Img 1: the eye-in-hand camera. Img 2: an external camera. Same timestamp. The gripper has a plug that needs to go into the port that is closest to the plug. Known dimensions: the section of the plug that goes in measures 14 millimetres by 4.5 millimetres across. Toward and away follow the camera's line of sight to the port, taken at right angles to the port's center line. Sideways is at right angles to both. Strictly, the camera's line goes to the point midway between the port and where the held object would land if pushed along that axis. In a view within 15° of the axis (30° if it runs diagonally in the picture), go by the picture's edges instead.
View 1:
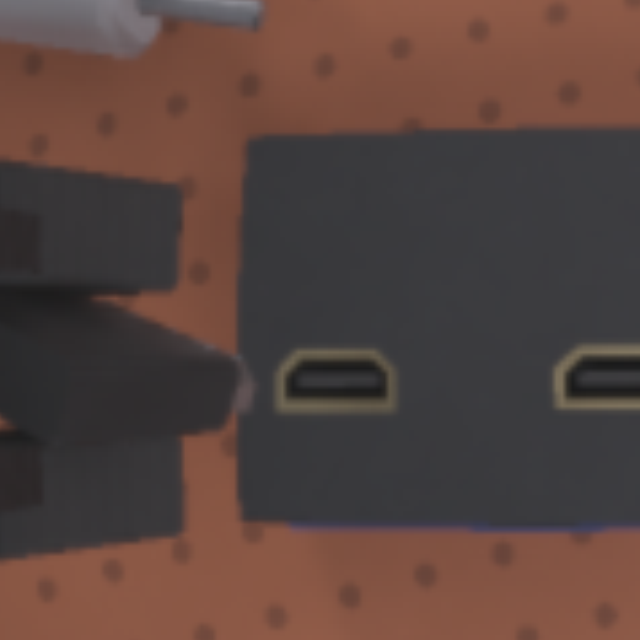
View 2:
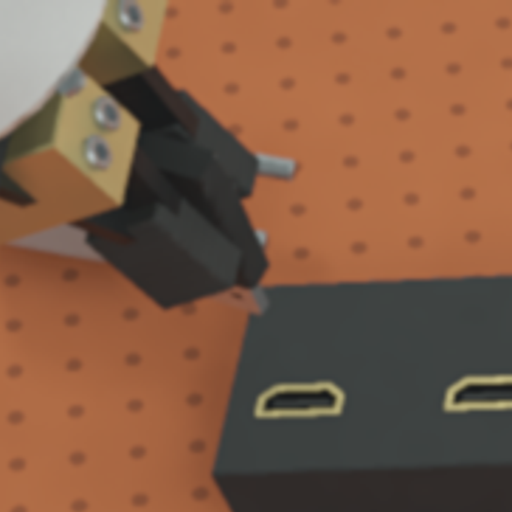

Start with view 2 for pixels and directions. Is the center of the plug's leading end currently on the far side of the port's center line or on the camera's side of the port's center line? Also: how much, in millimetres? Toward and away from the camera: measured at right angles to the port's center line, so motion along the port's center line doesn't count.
2 mm to the far side

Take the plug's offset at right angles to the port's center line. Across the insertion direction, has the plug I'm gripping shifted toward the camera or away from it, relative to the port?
It has shifted away from the camera.

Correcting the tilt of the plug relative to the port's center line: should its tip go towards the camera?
Yes

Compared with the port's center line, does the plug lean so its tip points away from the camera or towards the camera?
Away

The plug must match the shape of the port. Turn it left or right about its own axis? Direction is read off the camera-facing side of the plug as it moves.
Right

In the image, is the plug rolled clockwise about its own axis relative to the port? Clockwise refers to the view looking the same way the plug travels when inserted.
Yes
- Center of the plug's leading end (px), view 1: (200, 364)
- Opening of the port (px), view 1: (335, 379)
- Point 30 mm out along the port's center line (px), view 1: (221, 368)
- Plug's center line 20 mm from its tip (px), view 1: (105, 364)
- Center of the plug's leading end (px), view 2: (235, 296)
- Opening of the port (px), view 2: (300, 400)
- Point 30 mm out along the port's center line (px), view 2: (248, 295)
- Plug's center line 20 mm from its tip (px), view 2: (201, 226)
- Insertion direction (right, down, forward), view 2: [0.17, 0.52, 0.84]
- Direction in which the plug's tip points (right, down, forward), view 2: [0.13, 0.48, 0.87]
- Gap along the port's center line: 30 mm
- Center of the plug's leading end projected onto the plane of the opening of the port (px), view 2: (286, 399)
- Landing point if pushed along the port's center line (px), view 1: (315, 376)

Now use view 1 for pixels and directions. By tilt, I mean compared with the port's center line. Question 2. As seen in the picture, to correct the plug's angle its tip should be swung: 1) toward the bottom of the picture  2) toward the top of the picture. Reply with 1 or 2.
1

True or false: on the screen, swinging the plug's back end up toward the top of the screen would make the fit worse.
False
